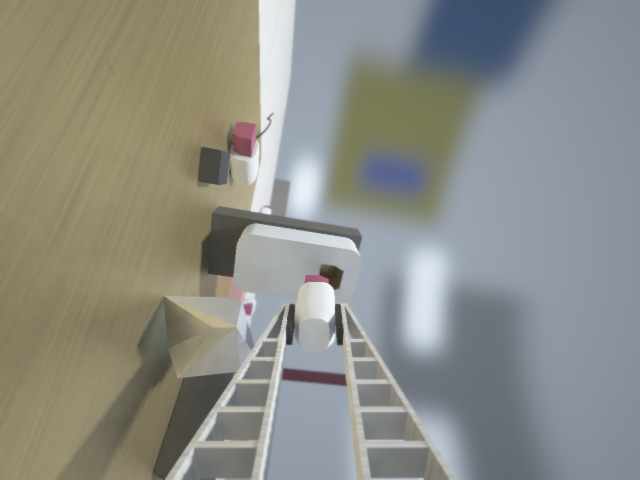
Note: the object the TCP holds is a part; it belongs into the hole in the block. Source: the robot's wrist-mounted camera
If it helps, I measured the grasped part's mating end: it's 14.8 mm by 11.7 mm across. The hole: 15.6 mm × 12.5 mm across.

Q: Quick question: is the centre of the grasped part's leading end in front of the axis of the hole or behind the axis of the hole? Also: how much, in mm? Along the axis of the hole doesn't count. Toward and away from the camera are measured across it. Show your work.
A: Tip at (317, 288), hole at (330, 278)
Gap along the axis ≈ 11.4 mm
Pushed straight in, it lands at (316, 277)
Its miss has a component of 3.1 px toward the viewer
Scale that way ≈ 1.59 px/mm
Offset = 3.1 / 1.59 = 1.9 mm
Final answer: 1.9 mm in front
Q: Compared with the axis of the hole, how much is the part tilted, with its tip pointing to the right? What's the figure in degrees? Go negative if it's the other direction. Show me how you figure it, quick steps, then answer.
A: Tip at (317, 288)
30 mm back along its center line: (315, 320)
If it were straight, that would be at (320, 324)
The difference has a component of 5.2 px to the left
At about 2.37 px/mm, that's 5.2 / 2.37 = 2.2 mm
Its back end leans asin(2.2 / 30) = 4° that way, so its tip points to the right
Final answer: 4
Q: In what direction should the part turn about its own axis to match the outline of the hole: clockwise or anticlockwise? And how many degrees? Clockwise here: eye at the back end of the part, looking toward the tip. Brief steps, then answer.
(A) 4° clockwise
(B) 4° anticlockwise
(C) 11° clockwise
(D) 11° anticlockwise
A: Across its tip, its midline runs from (305, 287) to (328, 288)
Matched to the hole, that would run from (306, 286) to (328, 290)
So it's rolled about 11° anticlockwise
Final answer: C
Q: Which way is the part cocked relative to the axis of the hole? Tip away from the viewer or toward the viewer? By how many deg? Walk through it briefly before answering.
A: Tip at (317, 288)
30 mm back along its center line: (315, 320)
If it were straight, that would be at (320, 324)
The difference has a component of 4.6 px toward the viewer
At about 1.96 px/mm, that's 4.6 / 1.96 = 2.3 mm
Its back end leans asin(2.3 / 30) = 4° that way, so its tip points away from the viewer
Final answer: 4° away
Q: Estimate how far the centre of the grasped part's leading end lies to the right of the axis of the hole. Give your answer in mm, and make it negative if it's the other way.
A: -7.7
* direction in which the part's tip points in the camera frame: [0.02, -0.30, 0.95]
